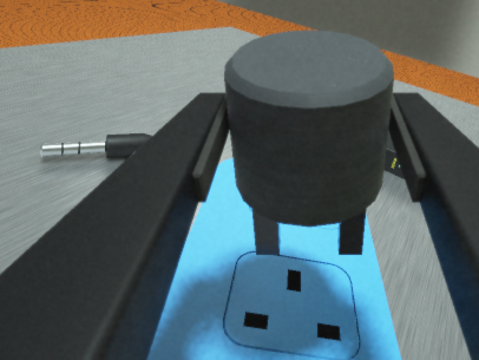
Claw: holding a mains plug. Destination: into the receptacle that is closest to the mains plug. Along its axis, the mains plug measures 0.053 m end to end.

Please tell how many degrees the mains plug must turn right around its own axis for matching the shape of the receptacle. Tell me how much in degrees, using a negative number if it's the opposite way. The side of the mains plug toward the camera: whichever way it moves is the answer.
0
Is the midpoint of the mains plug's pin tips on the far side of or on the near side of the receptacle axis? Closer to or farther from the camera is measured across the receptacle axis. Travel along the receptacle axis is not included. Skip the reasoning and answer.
Near side
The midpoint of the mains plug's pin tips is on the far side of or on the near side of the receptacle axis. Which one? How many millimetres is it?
Near side, 1.9 mm
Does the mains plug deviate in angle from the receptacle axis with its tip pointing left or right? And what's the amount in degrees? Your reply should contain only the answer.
Right, 10°
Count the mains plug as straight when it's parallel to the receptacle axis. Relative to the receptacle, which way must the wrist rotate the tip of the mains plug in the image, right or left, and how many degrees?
Left, 10 degrees
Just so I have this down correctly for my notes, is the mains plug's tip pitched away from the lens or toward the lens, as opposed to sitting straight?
Away
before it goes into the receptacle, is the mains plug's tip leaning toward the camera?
no
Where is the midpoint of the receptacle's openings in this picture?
[293, 299]
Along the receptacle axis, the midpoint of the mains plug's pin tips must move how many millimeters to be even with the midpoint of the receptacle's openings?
30.8 mm
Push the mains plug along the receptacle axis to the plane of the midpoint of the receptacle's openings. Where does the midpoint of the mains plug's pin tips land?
[288, 302]
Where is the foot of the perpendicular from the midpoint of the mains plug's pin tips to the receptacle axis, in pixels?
[314, 219]
